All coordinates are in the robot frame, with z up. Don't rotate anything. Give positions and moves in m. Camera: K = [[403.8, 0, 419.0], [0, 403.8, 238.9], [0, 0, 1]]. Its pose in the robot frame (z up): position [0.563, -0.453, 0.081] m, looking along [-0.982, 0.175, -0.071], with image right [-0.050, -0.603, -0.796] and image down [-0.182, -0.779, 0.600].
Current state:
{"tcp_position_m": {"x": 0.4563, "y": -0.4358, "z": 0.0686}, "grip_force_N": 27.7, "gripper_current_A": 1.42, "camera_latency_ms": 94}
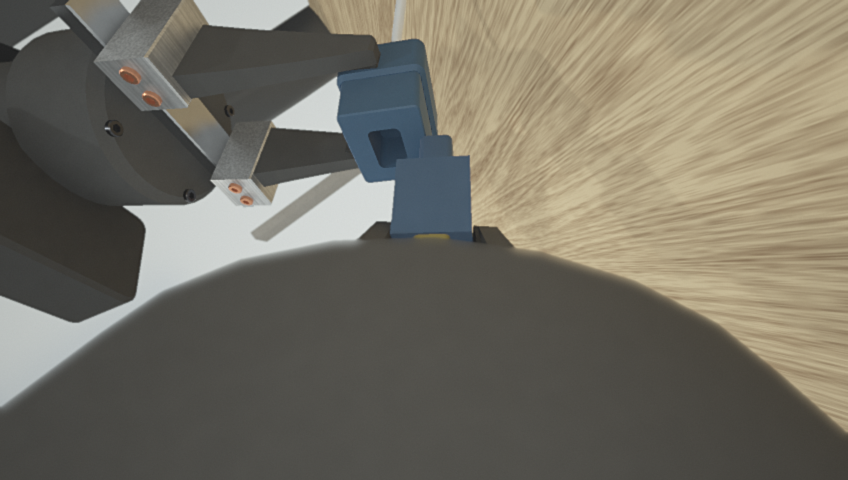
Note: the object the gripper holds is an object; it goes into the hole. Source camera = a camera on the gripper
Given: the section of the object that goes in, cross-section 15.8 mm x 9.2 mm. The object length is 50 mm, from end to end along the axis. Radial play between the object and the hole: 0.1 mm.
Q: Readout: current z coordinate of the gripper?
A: 0.0686 m

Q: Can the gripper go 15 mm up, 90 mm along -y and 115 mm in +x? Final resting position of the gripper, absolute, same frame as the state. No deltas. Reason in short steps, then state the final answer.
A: Now at {"x": 0.4563, "y": -0.4358, "z": 0.0686}
Move by {"x": 0.1150, "y": -0.0900, "z": 0.0150}
x: 0.4563 + 0.1150 = 0.5713
y: -0.4358 - 0.0900 = -0.5258
z: 0.0686 + 0.0150 = 0.0836
=> {"x": 0.5713, "y": -0.5258, "z": 0.0836}

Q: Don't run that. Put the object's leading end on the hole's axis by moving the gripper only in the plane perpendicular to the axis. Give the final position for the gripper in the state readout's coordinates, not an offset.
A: {"x": 0.4582, "y": -0.4268, "z": 0.0799}
